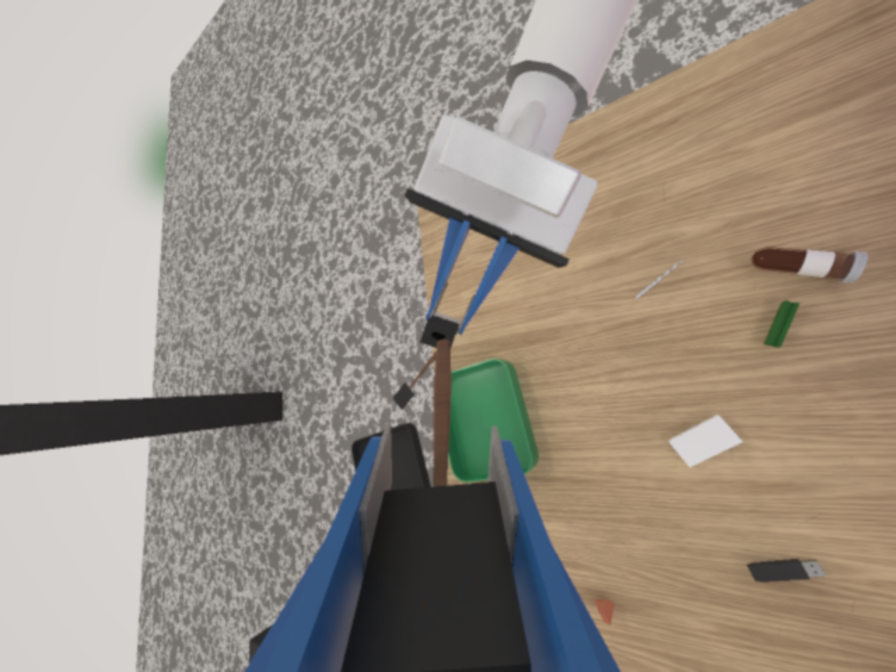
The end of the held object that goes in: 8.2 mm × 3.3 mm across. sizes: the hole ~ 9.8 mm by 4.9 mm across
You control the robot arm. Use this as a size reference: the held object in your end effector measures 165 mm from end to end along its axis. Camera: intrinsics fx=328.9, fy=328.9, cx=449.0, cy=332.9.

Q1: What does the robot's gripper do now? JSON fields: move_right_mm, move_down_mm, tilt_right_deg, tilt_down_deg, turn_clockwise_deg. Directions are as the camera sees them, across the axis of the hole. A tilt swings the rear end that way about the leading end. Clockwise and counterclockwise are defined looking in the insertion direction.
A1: {"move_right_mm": -4.3, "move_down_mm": -1.6, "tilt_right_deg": -4, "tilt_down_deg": -9, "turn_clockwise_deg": 24}

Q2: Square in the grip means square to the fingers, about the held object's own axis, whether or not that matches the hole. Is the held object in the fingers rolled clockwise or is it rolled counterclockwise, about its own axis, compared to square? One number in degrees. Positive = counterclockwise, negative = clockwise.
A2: 7
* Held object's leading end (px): [443, 341]
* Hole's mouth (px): [438, 336]
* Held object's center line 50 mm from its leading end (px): [442, 373]
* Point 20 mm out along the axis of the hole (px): [435, 341]
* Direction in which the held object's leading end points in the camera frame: [-0.01, -0.30, 0.95]

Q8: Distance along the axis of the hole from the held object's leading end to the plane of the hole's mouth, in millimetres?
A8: Can't tell exactly from nearly end-on: roughly 0 to 20 mm. A side view would help.
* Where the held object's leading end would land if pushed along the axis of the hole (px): [444, 338]
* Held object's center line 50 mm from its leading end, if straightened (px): [434, 358]
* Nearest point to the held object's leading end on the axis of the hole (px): [436, 338]
